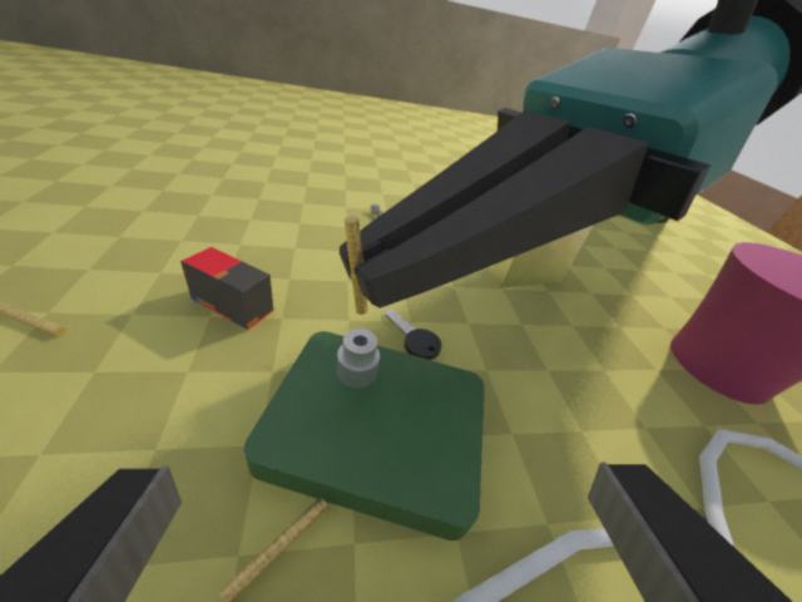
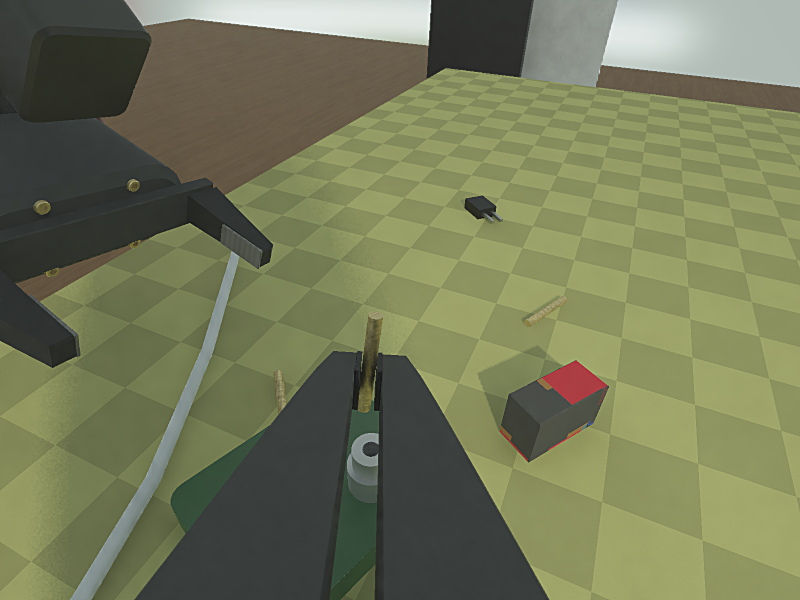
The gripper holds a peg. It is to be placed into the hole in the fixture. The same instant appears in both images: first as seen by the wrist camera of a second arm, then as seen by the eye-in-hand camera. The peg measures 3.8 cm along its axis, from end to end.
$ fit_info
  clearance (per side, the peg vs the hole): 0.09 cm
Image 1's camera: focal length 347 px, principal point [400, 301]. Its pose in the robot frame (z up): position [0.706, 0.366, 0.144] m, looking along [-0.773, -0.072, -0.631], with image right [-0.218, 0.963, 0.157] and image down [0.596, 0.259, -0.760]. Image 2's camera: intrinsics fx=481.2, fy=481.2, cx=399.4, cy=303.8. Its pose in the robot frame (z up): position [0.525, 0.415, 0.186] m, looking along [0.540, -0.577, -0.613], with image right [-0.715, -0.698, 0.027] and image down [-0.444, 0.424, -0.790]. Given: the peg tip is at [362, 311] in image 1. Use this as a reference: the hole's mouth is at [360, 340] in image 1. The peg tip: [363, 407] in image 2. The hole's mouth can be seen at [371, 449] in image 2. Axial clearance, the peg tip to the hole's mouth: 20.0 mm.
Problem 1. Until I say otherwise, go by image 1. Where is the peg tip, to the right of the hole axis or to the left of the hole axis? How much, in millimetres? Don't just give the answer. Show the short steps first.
Tip at [362, 311], hole at [360, 340]
Gap along the axis ≈ 20.0 mm
Pushed straight in, it lands at [357, 346]
Its miss has a component of 2.0 px left
Scale that way ≈ 2.37 px/mm
Offset = 2.0 / 2.37 = 0.8 mm
Answer: 0.8 mm left

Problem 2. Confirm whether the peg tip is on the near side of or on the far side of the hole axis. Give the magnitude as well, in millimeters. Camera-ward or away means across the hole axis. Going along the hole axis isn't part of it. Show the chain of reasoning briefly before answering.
Image 1: tip at [362, 311], hole at [360, 340]
Image 2: tip at [363, 407], hole at [371, 449]
Let g be the gap along the axis, d the offset away from image 1's camera, and s the offset to the right in image 1
s ≈ -0.8 mm
In image 1 it looks 11.3 mm out along the axis: 0.69 g + 0.72 d = 11.3
In image 2 it looks 13.8 mm out along the axis: 0.58 g - 0.46 d - 0.67 s = 13.8
Solving: g = 20.1 mm, d = -3.5 mm
Answer: 3.5 mm to the near side

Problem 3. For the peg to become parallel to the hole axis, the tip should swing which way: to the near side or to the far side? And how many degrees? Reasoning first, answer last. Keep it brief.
Tip at [362, 311]
30 mm back along its center line: [354, 241]
If it were straight, that would be at [369, 243]
The difference has a component of 1.0 px to the far side
At about 1.56 px/mm, that's 1.0 / 1.56 = 0.6 mm
Its back end leans asin(0.6 / 30) = 1° that way, so its tip points to the near side
Answer: 1° to the far side
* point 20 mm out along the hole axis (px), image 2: [370, 413]
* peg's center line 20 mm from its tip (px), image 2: [369, 361]
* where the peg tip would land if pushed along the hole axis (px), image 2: [364, 443]
